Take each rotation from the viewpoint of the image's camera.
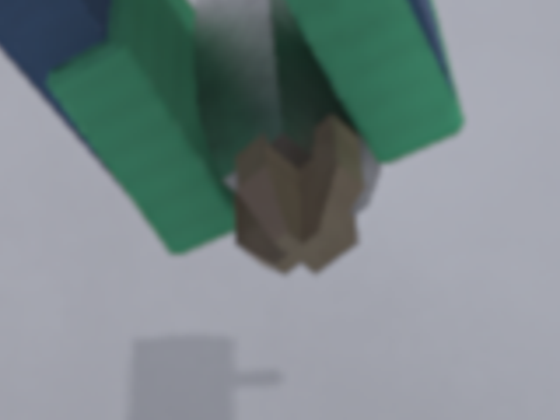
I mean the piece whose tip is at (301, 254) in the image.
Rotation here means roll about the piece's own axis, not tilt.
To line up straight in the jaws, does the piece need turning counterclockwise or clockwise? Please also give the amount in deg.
Clockwise, 16.6 deg
